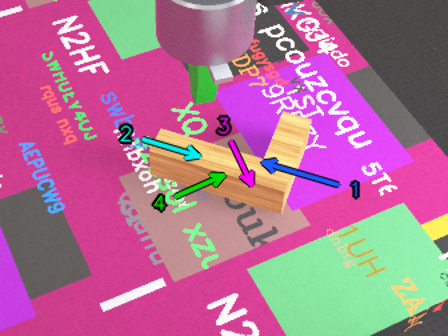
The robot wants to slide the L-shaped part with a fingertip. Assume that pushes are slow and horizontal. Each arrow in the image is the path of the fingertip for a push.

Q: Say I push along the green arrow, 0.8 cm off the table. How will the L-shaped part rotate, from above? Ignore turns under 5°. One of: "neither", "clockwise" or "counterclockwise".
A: clockwise
